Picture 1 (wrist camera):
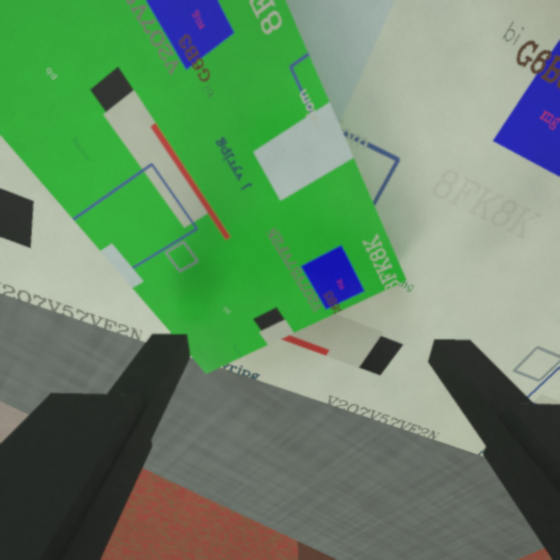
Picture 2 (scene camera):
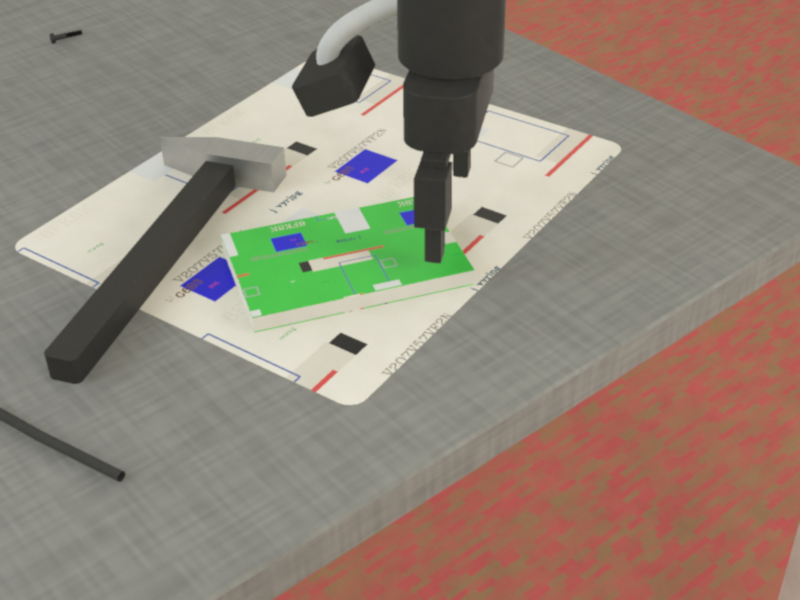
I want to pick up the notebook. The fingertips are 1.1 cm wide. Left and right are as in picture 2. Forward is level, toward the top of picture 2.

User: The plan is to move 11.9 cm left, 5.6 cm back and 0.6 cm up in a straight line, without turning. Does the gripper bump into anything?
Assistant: No
